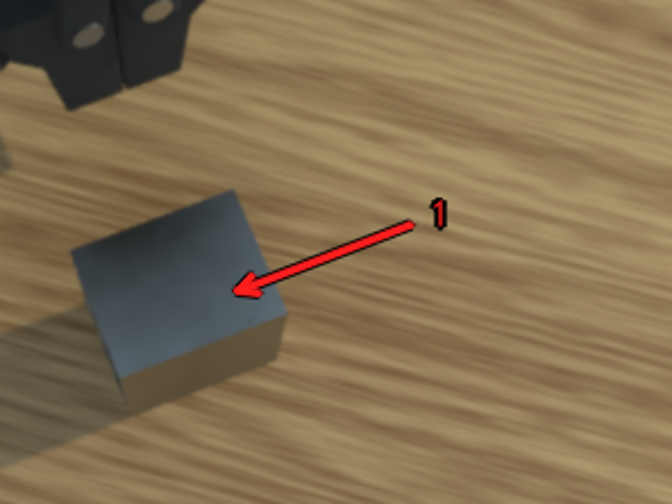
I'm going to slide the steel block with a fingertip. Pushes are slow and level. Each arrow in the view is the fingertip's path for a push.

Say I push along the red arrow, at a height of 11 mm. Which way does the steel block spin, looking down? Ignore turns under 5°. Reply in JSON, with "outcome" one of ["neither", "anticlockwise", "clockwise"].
{"outcome": "neither"}
